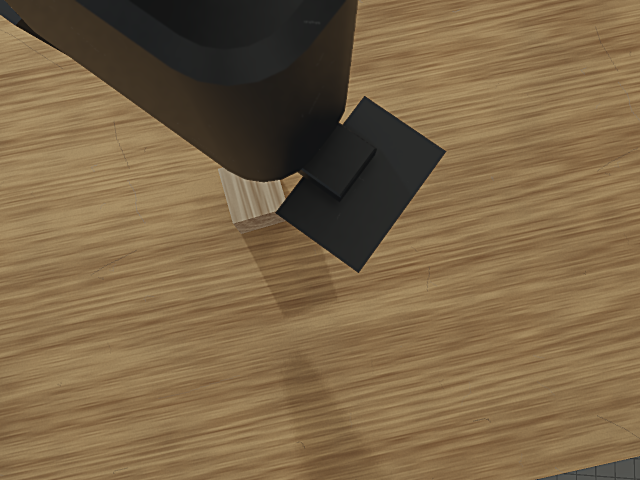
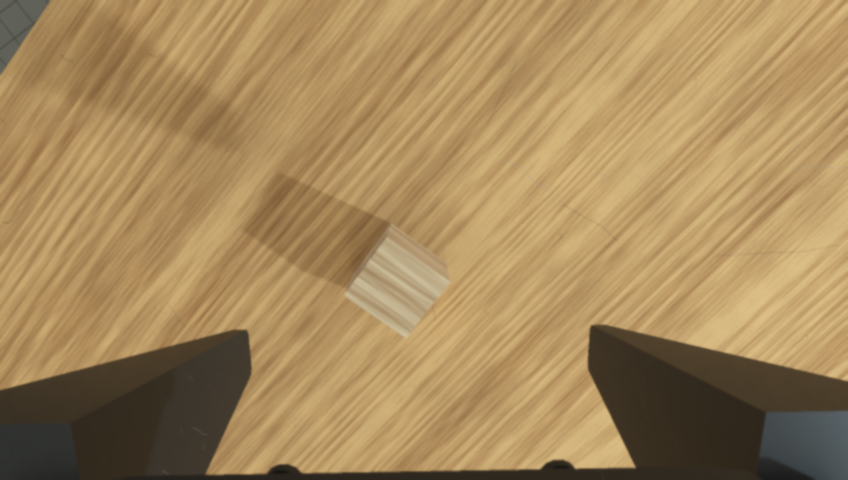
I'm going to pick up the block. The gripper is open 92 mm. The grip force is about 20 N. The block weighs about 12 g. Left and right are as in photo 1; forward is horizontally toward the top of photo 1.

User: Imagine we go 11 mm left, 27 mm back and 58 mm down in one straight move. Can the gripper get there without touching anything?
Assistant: Yes.
